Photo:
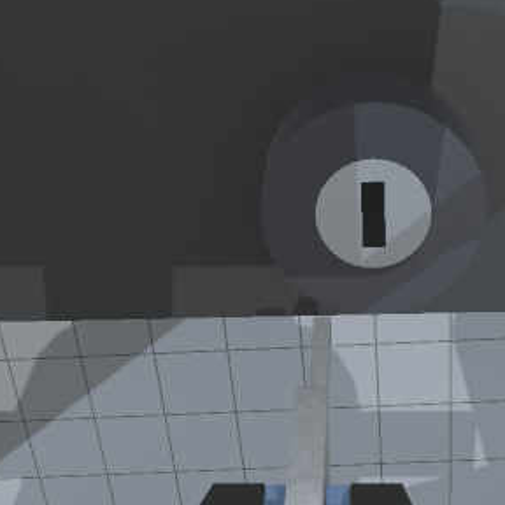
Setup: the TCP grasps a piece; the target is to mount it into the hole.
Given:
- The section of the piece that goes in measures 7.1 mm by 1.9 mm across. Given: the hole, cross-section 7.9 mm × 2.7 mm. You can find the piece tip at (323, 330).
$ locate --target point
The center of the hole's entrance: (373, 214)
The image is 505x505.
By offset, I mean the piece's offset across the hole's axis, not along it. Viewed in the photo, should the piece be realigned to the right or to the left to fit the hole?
Right
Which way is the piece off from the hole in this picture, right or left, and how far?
Left, 6 mm
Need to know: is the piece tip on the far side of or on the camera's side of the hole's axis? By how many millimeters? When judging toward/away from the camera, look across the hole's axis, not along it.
Far side, 14 mm
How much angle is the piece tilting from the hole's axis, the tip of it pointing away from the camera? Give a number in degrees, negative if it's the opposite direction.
1
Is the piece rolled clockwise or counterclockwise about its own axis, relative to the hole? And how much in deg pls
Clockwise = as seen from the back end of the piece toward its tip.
Clockwise, 1°
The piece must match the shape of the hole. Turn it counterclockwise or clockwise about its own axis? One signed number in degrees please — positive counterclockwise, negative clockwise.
1
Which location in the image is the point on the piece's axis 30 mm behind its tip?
(314, 479)
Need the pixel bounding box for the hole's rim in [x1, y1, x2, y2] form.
[361, 181, 385, 247]
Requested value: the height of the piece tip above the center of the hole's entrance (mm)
2 mm
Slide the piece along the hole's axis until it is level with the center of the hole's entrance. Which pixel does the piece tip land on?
(323, 323)
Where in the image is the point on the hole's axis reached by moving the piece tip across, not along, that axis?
(373, 221)
